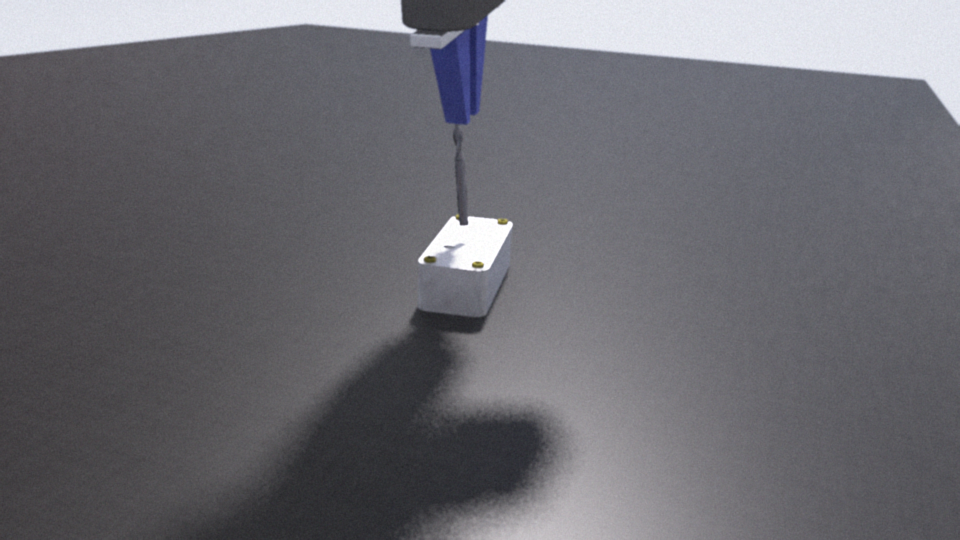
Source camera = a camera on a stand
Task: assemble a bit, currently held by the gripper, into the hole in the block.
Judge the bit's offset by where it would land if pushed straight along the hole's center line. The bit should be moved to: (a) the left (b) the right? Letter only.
a
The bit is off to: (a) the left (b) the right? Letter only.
b
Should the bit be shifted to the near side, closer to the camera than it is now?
Yes
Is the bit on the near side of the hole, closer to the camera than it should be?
No
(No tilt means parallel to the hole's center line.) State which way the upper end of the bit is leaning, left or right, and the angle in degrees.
Left, 6 degrees
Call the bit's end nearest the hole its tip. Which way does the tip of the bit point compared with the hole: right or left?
Right
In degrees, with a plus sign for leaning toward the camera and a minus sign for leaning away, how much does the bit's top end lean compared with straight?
-20°
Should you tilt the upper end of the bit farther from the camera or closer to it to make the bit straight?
closer
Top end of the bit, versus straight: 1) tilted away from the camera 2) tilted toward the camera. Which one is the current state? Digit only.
1
